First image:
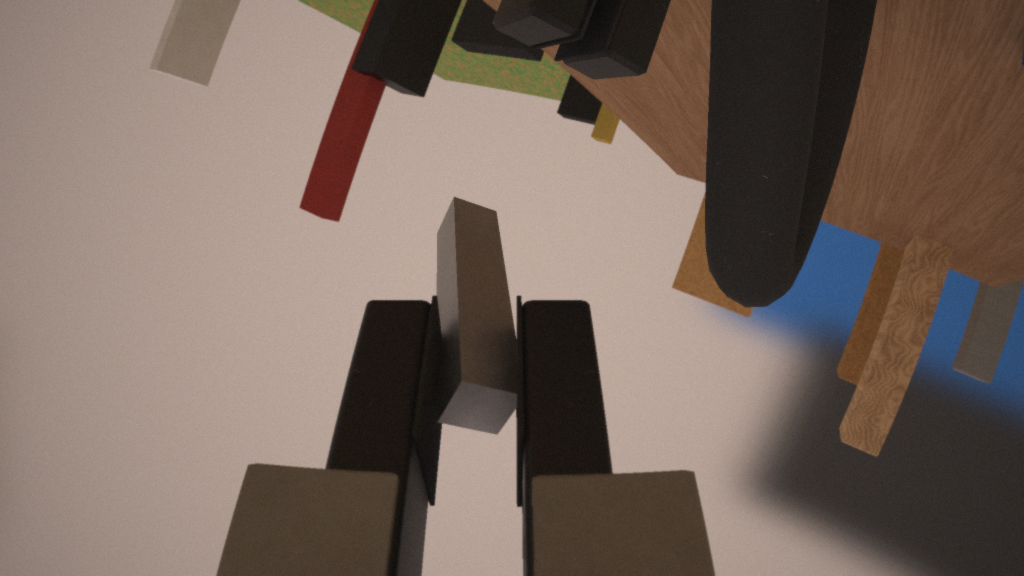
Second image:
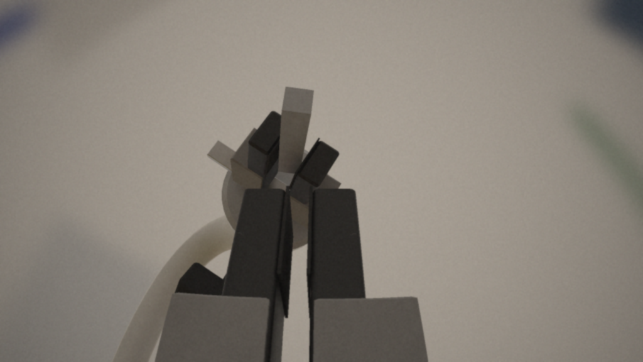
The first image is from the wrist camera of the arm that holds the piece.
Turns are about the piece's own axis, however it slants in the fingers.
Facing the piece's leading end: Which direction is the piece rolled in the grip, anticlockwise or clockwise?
anticlockwise
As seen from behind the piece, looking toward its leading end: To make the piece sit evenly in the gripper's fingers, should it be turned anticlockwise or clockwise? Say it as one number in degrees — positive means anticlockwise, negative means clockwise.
25
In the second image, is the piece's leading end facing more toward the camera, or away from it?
toward
